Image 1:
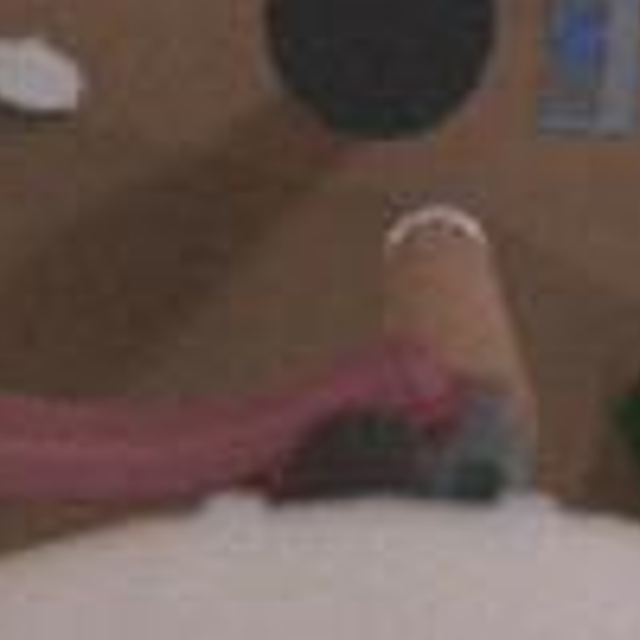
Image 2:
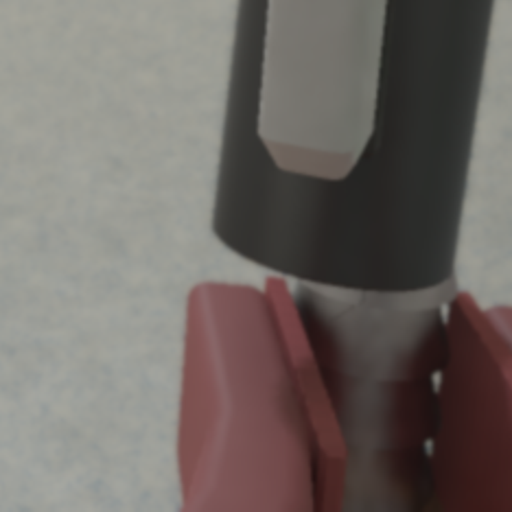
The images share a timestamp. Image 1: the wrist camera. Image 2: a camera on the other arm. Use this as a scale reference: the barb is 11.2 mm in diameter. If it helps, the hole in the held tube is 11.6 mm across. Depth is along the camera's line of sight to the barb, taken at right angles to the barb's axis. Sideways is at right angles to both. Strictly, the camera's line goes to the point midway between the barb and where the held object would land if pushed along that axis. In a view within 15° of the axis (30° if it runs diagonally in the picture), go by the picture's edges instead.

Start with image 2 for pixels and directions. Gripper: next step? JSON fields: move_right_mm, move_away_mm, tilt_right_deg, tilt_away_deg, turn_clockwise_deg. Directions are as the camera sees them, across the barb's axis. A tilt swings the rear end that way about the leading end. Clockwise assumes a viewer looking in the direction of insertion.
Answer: {"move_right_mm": 2.6, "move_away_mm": 10.0, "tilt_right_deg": -2, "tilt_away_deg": -5, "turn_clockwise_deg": 0}
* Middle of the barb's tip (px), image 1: [473, 485]
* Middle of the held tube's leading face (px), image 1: [360, 479]
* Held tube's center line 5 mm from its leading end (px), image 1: [365, 495]
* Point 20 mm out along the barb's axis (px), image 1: [484, 552]
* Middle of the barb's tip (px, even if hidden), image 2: [376, 208]
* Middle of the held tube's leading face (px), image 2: [328, 247]
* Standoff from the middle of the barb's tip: 0.7 mm
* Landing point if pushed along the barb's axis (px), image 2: [327, 259]
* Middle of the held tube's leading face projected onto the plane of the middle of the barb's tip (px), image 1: [360, 477]
